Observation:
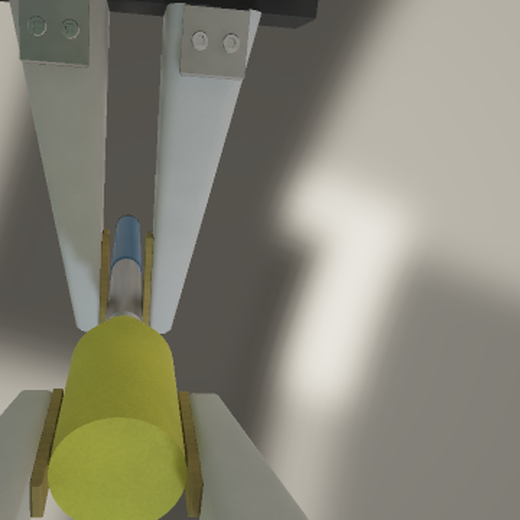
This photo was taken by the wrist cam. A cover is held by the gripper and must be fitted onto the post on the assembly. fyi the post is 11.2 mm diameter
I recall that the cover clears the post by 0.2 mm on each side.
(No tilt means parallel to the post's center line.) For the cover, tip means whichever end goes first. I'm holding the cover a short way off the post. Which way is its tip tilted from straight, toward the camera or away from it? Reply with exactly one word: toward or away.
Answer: toward

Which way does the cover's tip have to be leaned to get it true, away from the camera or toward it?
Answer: Away
